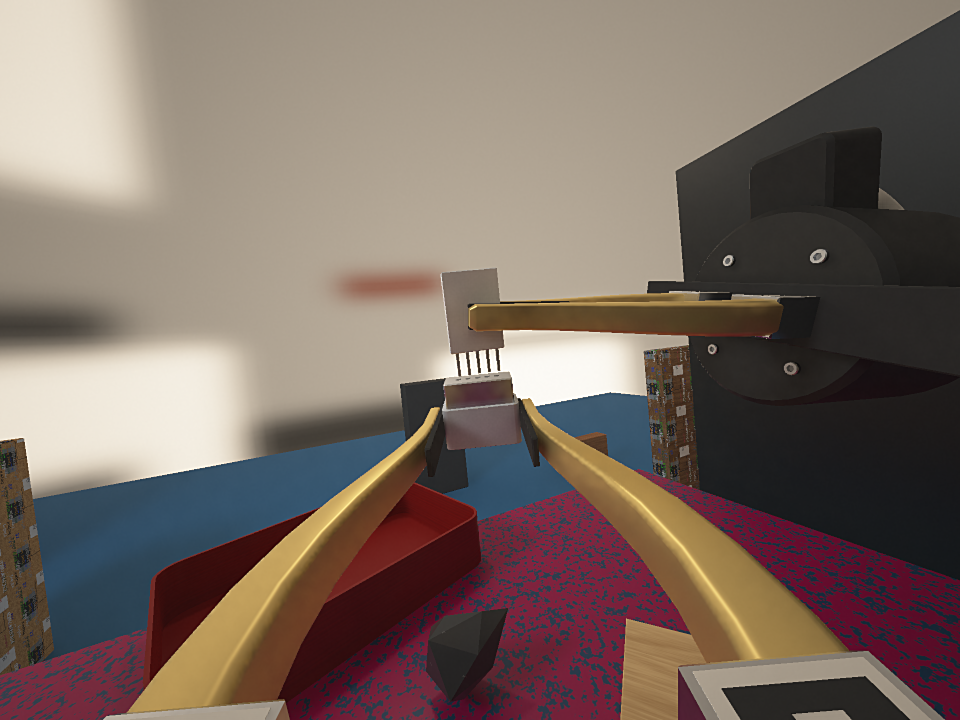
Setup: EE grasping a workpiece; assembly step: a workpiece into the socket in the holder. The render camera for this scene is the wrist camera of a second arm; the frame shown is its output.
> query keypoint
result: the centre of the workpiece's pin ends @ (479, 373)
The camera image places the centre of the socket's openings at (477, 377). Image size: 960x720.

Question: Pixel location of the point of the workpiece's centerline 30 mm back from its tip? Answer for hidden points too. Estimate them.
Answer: (470, 286)
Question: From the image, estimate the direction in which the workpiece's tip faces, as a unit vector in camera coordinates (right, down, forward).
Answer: [0.11, 0.98, 0.15]
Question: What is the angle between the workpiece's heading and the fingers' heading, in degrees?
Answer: 95°
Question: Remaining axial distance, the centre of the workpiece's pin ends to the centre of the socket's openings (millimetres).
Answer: 2.4 mm
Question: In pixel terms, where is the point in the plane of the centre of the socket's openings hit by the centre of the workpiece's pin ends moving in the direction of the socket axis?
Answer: (480, 380)
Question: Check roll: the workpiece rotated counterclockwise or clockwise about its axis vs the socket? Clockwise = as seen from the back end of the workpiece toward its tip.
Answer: Counterclockwise
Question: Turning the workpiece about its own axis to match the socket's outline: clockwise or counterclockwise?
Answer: Clockwise
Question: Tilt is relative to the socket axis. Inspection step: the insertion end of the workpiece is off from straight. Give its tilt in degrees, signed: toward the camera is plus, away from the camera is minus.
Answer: 3°
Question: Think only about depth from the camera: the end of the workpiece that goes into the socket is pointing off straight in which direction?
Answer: Toward the camera
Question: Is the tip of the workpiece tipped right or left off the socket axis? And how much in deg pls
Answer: 0°
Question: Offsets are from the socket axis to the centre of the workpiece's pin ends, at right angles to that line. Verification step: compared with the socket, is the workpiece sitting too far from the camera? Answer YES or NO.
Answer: NO
